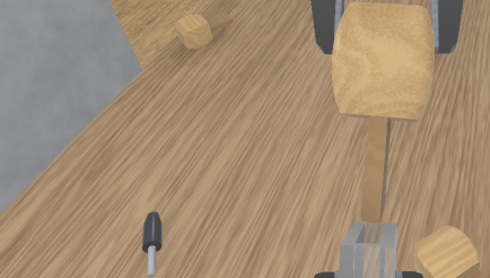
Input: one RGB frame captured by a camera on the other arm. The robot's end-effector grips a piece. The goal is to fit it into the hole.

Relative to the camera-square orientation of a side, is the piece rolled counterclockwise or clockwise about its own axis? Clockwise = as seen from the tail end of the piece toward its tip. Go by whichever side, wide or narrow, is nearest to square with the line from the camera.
clockwise

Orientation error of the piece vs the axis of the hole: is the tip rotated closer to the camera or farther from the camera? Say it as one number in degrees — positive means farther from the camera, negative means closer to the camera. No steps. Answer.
0

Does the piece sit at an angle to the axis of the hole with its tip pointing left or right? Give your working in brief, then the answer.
Tip at x=373, y=215
30 mm back along its center line: x=384, y=82
If it were straight, that would be at x=377, y=82
The difference has a component of 6.9 px right
At about 4.27 px/mm, that's 6.9 / 4.27 = 1.6 mm
Its tail end leans asin(1.6 / 30) = 3° that way, so its tip points left
=> left

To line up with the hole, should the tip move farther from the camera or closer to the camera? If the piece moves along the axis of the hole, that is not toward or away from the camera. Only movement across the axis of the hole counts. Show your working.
Tip at x=373, y=215, hole at x=371, y=232
Gap along the axis ≈ 2.7 mm
Pushed straight in, it lands at x=373, y=227
Its miss has a component of 5.2 px farther from the camera
Scale that way ≈ 0.9 px/mm
Offset = 5.2 / 0.9 = 5.8 mm
=> closer

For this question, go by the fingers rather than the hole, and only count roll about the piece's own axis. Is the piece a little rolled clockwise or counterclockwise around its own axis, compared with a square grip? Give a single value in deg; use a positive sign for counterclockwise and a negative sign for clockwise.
0

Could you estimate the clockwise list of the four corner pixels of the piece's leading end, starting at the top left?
x=368, y=208, x=383, y=209, x=379, y=223, x=361, y=221

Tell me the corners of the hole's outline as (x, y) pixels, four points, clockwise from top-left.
x=364, y=223, x=385, y=224, x=380, y=243, x=355, y=242
